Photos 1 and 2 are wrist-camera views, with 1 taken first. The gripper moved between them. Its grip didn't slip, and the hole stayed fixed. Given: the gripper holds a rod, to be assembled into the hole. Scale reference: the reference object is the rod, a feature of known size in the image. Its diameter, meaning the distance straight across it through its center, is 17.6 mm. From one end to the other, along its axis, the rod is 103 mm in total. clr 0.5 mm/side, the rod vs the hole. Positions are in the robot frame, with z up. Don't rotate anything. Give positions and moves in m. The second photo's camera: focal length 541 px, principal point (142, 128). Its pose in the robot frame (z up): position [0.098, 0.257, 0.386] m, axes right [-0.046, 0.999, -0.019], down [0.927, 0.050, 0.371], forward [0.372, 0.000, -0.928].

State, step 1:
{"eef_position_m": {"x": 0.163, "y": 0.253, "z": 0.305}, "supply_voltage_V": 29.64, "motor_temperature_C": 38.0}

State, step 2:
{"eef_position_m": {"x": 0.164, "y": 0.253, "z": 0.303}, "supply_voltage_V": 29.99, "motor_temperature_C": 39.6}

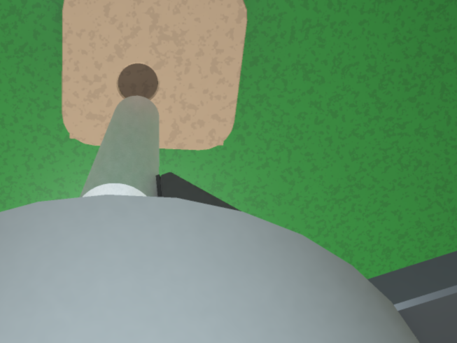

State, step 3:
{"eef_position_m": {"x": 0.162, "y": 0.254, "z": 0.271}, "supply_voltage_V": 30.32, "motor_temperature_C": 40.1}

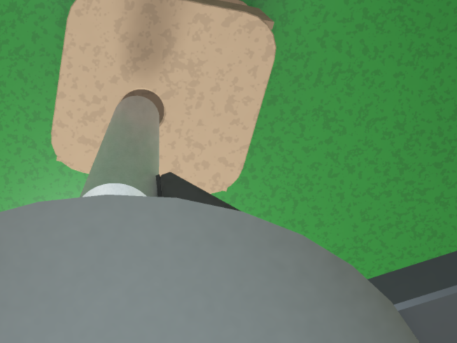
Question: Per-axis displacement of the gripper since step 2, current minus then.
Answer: {"x": -0.002, "y": 0.001, "z": -0.032}
